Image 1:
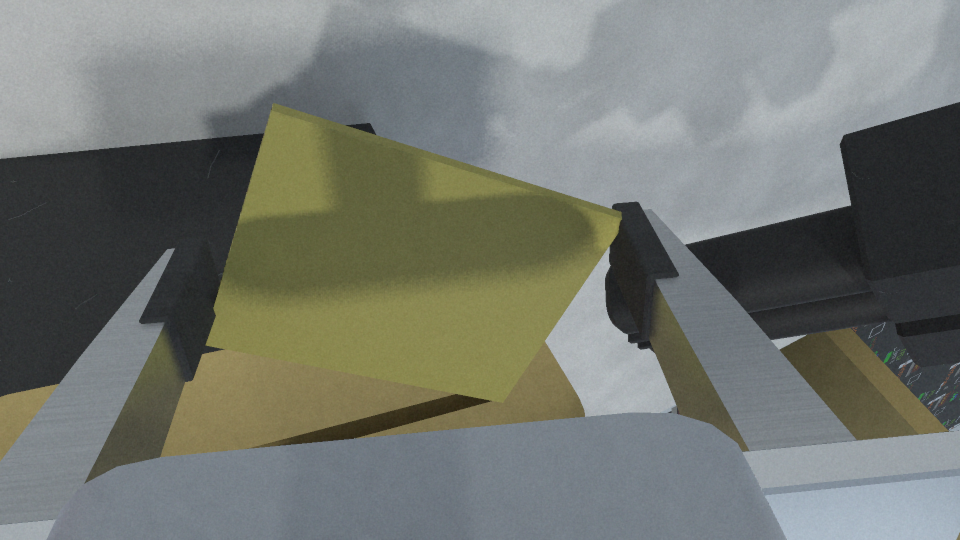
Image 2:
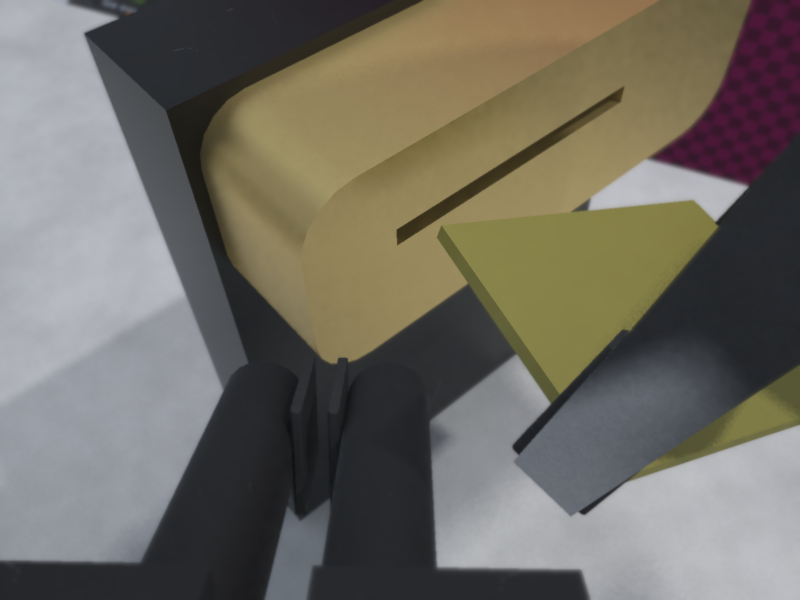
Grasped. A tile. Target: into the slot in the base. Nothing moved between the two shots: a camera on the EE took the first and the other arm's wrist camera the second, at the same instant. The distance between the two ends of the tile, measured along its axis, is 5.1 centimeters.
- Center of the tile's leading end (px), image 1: (363, 371)
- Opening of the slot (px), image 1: (356, 429)
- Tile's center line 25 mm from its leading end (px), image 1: (407, 281)
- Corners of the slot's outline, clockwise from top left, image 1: (198, 461), (485, 386), (492, 400), (202, 480)
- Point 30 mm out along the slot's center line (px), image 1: (365, 337)
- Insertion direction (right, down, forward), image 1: [-0.17, 0.70, 0.69]
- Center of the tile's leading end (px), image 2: (576, 216)
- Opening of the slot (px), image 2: (518, 160)
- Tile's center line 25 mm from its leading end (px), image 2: (658, 310)
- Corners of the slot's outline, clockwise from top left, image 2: (396, 229), (624, 85), (620, 102), (397, 245)
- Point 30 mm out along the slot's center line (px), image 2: (641, 244)
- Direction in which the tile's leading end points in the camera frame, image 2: [-0.42, -0.70, 0.58]
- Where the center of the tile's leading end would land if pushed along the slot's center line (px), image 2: (513, 171)
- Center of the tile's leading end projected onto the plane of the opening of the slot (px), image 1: (358, 418)

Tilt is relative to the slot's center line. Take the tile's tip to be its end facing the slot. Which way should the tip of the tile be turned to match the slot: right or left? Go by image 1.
Right

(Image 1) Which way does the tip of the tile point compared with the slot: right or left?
Left

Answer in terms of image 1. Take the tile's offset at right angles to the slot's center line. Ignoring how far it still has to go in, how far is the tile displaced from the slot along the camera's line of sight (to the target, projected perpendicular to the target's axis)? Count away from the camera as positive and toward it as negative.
+2.6 mm

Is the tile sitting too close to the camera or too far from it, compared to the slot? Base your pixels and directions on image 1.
Too far

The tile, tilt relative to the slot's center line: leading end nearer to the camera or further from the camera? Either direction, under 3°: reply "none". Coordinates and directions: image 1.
Nearer

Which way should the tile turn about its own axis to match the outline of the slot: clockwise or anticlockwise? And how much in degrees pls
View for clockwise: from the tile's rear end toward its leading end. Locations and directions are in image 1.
18° anticlockwise

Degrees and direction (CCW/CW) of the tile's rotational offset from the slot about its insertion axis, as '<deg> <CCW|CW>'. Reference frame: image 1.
18 CW

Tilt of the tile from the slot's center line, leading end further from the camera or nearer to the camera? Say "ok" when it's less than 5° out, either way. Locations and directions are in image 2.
Further

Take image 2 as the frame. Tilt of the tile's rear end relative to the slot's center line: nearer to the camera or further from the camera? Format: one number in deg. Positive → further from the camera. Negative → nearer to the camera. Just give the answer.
-10

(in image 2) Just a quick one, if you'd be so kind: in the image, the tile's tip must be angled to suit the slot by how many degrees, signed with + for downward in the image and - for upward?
+11°

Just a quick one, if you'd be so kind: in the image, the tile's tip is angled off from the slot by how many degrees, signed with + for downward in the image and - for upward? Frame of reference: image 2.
-11°
